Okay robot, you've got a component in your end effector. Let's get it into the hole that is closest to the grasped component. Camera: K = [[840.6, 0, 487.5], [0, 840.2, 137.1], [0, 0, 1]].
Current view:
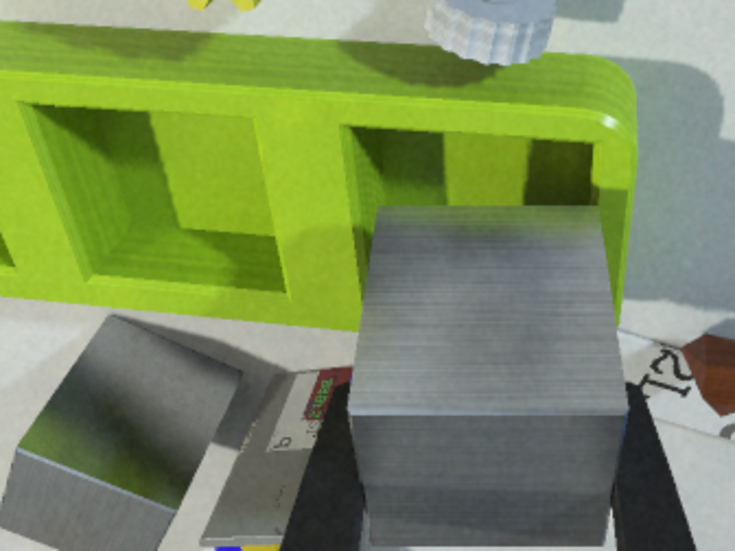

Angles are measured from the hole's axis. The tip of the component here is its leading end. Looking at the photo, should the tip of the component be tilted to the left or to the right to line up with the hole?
To the right.
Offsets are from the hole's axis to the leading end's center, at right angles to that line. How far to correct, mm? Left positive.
4 mm
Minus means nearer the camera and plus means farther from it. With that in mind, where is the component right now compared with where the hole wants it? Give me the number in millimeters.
+4 mm
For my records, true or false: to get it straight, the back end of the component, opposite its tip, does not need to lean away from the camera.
True
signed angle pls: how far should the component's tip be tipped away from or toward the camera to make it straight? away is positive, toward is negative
+3°
